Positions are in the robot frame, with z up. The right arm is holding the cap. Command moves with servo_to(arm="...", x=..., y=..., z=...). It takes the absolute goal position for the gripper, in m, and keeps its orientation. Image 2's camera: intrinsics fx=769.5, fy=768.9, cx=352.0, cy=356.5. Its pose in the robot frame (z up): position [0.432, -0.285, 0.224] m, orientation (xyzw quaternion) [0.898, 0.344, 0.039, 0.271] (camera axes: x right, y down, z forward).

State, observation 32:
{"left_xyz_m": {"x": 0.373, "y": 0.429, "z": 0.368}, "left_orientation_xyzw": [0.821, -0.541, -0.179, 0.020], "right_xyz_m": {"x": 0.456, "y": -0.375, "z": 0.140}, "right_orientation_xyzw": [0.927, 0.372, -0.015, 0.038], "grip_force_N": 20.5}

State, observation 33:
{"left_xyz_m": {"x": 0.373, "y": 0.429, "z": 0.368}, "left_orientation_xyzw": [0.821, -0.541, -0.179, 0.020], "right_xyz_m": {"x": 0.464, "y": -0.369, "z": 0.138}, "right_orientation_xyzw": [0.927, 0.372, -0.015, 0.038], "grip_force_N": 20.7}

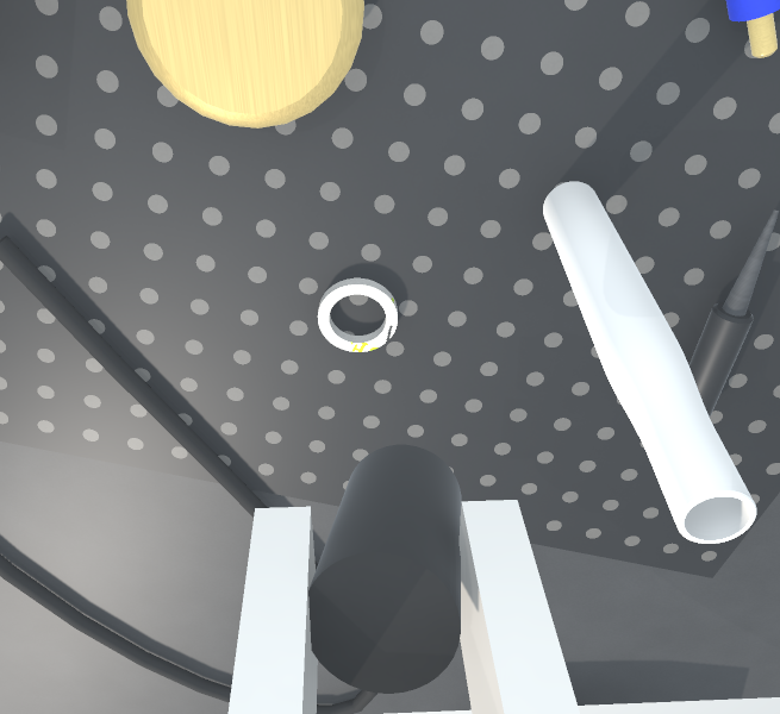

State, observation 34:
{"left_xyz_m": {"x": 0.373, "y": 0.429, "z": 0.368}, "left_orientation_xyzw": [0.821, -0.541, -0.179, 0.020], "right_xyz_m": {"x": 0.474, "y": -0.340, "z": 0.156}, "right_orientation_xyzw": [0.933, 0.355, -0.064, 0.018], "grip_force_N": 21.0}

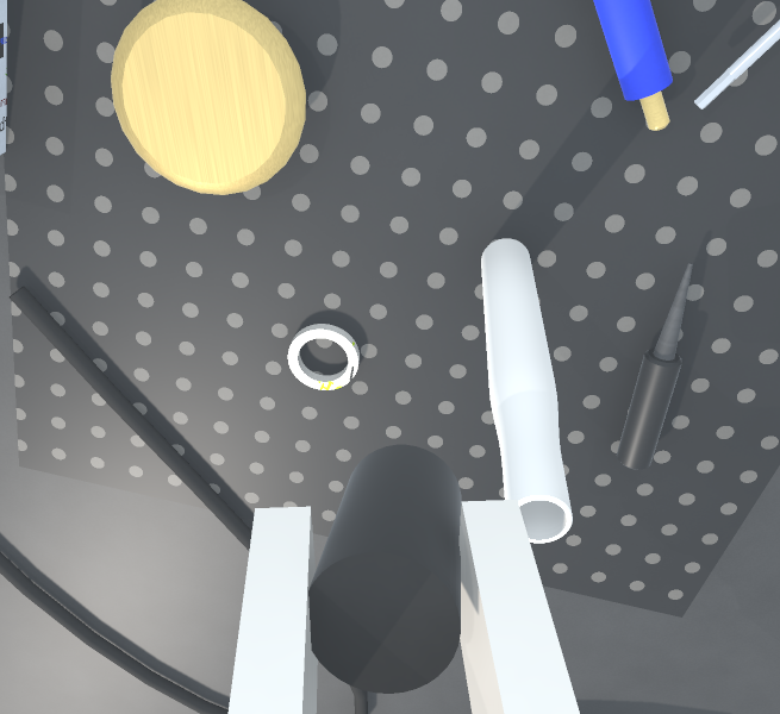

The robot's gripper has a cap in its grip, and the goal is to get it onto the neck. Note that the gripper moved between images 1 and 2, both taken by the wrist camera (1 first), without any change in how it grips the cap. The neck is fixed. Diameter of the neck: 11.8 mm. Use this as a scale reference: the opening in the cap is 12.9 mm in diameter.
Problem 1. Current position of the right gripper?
{"x": 0.474, "y": -0.340, "z": 0.156}
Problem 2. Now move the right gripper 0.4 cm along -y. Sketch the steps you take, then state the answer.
Now at {"x": 0.474, "y": -0.340, "z": 0.156}
Move by {"x": 0.000, "y": -0.004, "z": 0.000}
x: 0.474 + 0.000 = 0.474
y: -0.340 - 0.004 = -0.344
z: 0.156 + 0.000 = 0.156
Answer: servo_to(arm="right", x=0.474, y=-0.344, z=0.156)
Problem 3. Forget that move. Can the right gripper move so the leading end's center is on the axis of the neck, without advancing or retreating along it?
servo_to(arm="right", x=0.508, y=-0.343, z=0.156)
